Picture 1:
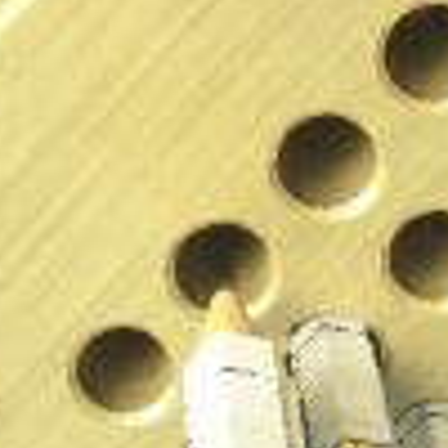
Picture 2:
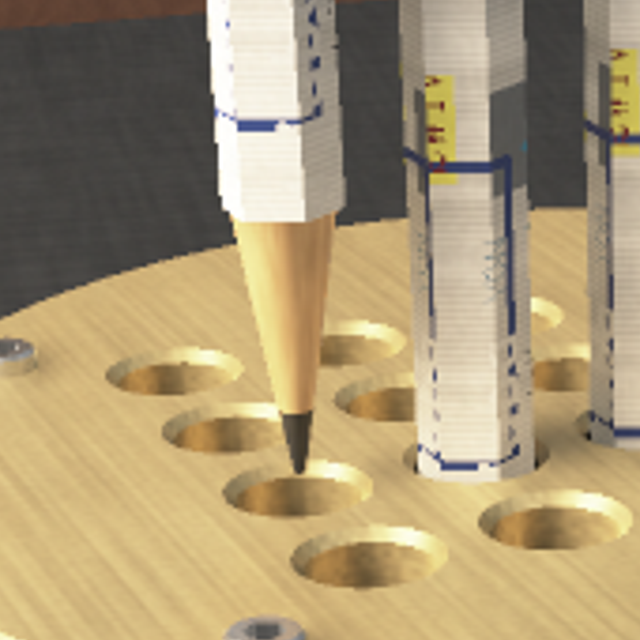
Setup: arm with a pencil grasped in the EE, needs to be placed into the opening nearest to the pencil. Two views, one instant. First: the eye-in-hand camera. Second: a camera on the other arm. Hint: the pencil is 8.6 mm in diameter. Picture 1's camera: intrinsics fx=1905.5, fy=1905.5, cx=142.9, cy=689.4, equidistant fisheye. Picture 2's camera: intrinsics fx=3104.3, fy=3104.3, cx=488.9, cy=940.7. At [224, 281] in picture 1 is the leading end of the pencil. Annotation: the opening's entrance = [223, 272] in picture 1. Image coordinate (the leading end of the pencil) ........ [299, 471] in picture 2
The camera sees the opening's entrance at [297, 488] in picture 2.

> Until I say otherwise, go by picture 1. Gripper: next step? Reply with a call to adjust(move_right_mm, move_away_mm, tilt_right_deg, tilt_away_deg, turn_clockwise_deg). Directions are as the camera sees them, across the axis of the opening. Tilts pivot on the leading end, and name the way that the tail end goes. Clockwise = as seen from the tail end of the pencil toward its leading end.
adjust(0.0, -0.3, 0, 0, 0)
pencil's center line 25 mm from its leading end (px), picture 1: [238, 408]
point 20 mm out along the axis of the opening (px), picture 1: [233, 370]
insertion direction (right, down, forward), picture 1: [0.00, -0.59, 0.81]
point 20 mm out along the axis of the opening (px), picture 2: [280, 216]
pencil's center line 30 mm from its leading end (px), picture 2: [273, 50]
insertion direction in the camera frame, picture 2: [0.03, 0.87, 0.50]
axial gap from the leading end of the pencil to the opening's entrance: 1 mm
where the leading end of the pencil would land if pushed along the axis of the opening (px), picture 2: [301, 489]
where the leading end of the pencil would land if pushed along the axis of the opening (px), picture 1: [223, 275]
